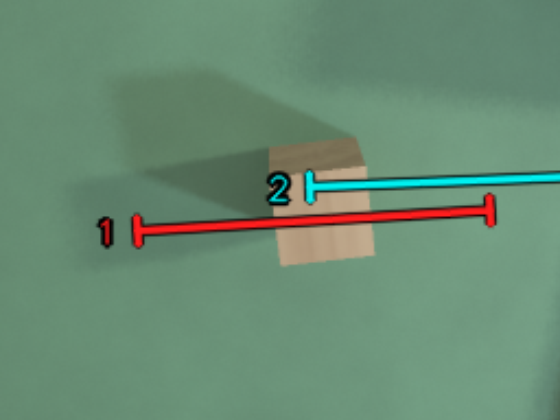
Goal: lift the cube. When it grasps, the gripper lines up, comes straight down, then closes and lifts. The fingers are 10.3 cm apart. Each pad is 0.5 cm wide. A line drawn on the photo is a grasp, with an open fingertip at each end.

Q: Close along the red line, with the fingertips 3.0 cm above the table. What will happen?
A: The fingers miss it, and close on air.
